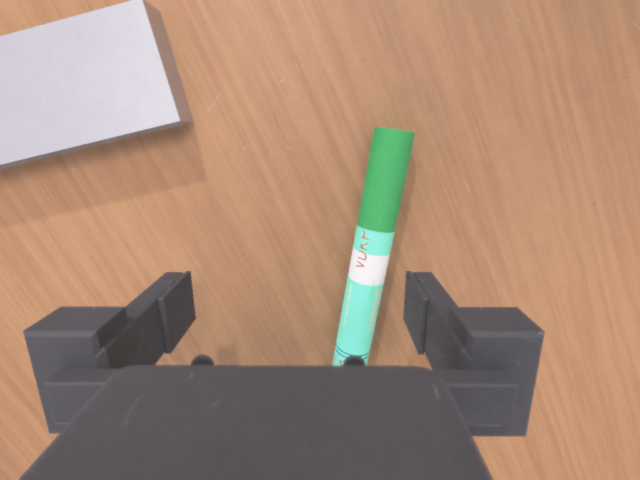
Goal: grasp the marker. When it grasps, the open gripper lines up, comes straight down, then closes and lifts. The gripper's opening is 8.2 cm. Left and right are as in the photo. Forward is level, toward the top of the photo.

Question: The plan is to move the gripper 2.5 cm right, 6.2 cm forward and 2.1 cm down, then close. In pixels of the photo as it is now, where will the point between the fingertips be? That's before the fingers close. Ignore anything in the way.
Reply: (363, 129)

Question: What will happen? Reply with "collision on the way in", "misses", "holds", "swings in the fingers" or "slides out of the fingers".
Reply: holds

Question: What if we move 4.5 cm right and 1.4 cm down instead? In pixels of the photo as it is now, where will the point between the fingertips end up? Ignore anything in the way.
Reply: (405, 281)
